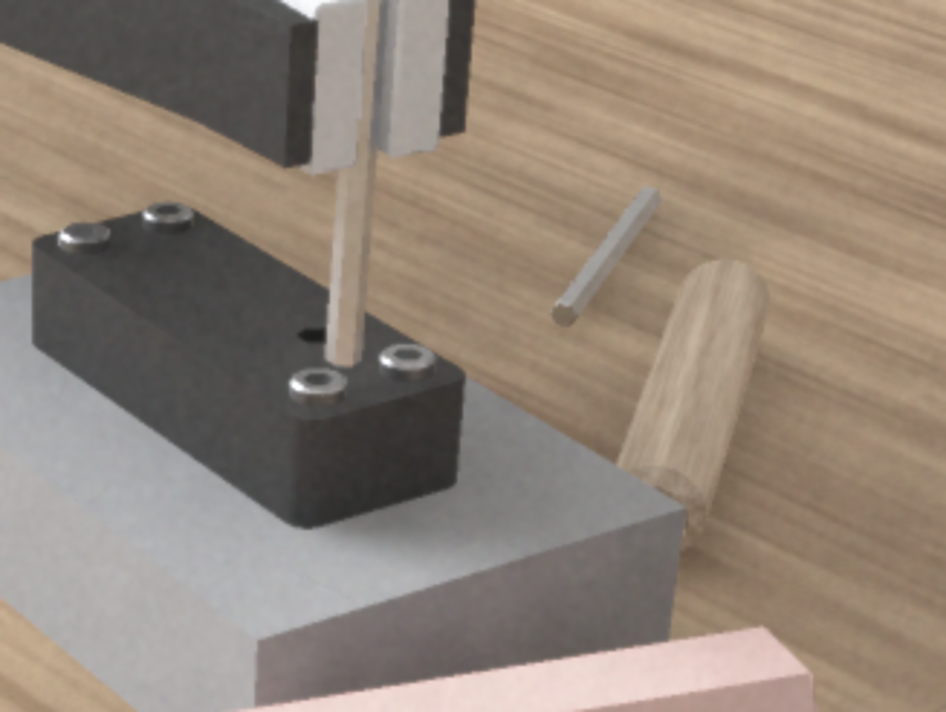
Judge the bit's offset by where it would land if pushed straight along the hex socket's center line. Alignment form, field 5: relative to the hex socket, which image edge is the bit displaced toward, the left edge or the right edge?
Right edge

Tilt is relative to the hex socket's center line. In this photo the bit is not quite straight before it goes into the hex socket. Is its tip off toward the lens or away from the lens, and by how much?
Toward the lens, 3°

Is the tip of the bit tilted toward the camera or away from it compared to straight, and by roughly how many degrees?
Toward the camera, 3°

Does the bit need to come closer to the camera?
No.

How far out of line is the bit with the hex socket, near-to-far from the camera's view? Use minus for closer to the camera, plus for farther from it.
-16.5 mm
